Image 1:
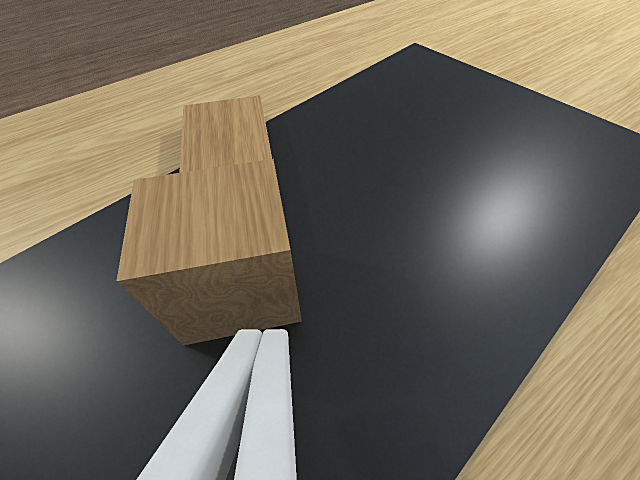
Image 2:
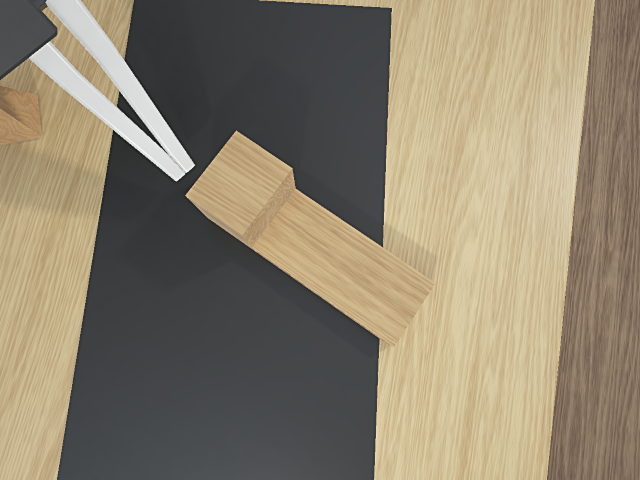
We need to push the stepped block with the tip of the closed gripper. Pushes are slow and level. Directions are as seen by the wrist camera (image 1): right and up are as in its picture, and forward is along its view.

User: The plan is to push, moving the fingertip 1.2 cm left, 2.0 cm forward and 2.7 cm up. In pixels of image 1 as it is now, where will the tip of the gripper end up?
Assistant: (241, 262)

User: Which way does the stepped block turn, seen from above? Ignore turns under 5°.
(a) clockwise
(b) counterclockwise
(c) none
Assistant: c

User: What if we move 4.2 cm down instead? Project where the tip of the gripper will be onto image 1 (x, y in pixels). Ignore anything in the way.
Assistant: (263, 477)

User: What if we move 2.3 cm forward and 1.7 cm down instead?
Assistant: (273, 374)
